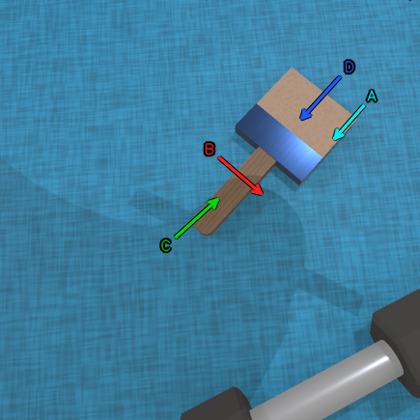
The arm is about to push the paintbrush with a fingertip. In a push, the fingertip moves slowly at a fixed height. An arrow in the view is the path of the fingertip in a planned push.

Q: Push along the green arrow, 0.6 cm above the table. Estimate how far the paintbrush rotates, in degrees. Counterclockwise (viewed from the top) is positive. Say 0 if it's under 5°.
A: 0
